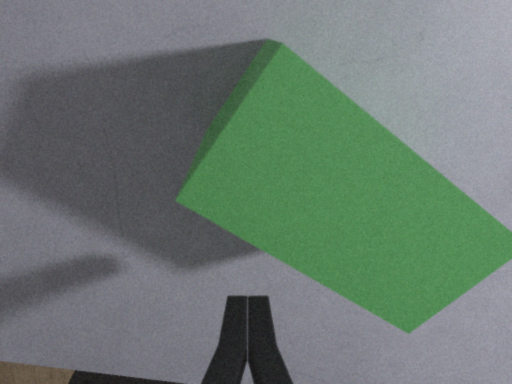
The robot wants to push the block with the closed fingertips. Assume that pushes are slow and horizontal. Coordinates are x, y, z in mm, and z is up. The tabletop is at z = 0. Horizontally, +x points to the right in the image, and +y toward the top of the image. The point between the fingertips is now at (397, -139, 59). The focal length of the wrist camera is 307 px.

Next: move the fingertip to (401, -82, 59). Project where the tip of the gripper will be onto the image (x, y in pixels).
(256, 184)

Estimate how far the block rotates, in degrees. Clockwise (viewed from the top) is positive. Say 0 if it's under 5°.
22

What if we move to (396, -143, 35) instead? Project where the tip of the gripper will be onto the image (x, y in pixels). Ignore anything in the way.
(246, 274)

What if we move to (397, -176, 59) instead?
(248, 360)

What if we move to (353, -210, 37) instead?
(175, 362)

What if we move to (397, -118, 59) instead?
(245, 267)
